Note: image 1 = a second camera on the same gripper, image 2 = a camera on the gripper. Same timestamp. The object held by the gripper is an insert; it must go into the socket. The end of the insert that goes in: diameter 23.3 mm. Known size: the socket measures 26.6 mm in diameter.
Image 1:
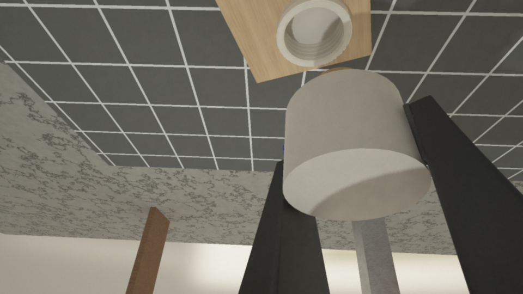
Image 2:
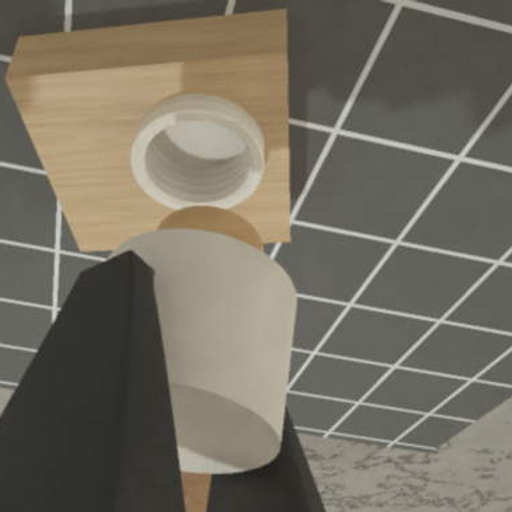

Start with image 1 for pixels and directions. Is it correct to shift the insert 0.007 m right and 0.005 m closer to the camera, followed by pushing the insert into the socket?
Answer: Not yet. That move goes the wrong way. Tilt the insert's rear end 6.2° farther from the camera, pivoting on its tip. Shift the insert 0.007 m left and 0.005 m closer to the camera. Then slide it straight in.
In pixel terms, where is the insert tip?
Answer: (337, 91)
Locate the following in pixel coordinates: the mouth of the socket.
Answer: (313, 37)
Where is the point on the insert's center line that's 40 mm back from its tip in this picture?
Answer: (349, 177)
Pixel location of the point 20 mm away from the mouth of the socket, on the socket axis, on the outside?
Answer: (316, 67)
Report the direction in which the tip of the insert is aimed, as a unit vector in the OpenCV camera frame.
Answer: [0.09, -0.77, 0.63]
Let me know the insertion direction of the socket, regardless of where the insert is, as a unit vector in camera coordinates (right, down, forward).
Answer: [0.05, -0.84, 0.55]
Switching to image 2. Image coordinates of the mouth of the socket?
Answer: (196, 167)
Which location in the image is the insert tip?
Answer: (209, 242)
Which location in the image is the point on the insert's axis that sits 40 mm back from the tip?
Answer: (175, 408)
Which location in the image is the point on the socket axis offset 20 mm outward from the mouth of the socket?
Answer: (191, 227)
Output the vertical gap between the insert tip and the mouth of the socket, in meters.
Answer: 0.030 m
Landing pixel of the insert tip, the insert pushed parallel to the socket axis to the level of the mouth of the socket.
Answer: (216, 145)
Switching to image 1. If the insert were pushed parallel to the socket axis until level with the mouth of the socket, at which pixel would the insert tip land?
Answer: (329, 43)
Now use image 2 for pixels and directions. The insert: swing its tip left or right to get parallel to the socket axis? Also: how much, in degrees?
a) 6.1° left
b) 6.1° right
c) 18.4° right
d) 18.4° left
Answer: a
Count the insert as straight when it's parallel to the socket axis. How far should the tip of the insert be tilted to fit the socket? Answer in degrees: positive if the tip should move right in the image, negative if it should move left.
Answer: -6.1°
